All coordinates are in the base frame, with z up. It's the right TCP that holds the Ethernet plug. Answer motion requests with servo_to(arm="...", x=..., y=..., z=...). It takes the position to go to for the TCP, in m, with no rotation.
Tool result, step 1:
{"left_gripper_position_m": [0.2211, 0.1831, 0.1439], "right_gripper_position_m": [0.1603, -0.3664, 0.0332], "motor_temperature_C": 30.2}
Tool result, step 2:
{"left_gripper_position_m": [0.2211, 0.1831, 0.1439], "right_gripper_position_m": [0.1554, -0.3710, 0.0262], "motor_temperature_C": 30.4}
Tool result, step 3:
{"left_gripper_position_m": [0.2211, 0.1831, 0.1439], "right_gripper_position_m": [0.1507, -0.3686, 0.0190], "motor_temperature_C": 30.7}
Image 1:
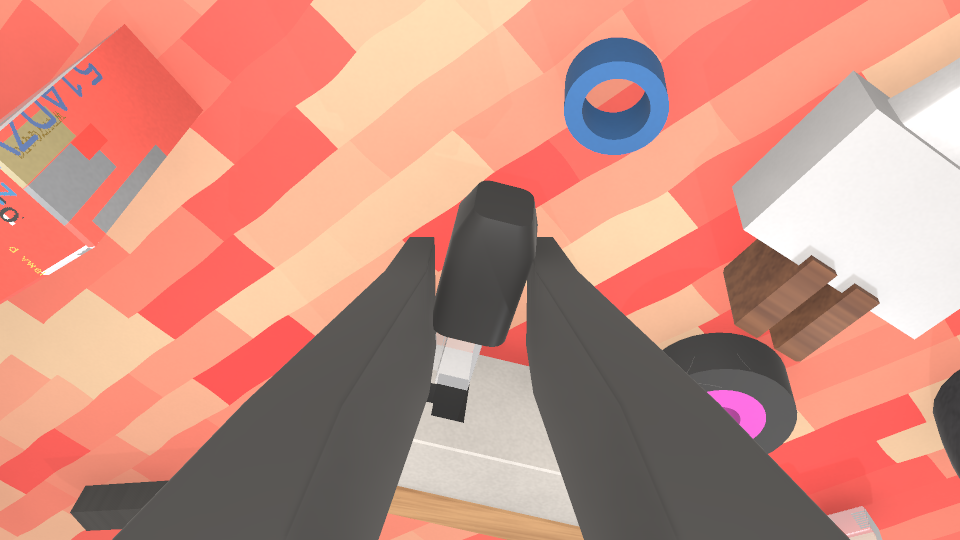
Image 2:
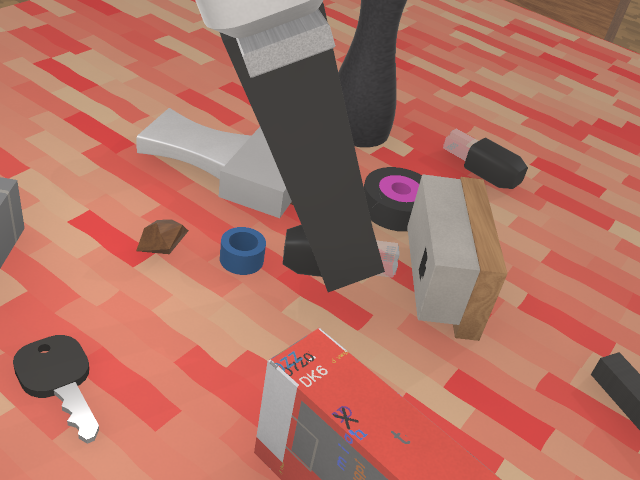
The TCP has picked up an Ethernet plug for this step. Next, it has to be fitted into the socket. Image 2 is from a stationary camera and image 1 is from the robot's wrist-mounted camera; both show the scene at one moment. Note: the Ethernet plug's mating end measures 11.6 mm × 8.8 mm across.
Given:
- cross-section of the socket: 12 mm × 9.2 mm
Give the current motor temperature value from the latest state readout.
30.7 C
